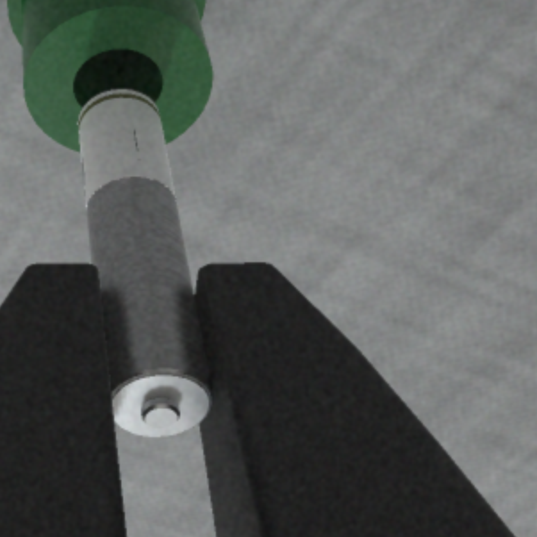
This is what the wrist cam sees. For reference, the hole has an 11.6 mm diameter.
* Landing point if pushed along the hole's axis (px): (116, 103)
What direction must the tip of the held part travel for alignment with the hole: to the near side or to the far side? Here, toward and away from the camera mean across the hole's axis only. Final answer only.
Near side
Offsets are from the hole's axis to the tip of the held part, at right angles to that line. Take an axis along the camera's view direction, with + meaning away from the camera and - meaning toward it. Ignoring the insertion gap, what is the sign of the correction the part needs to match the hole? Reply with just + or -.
-
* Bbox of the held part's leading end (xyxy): [79, 88, 158, 149]
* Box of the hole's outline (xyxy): [73, 48, 162, 120]
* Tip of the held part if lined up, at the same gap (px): (120, 102)
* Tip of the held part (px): (118, 119)
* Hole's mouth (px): (117, 85)
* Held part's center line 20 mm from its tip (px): (134, 230)
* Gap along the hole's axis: 3.5 mm
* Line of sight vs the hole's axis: 37°
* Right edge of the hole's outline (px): (162, 79)
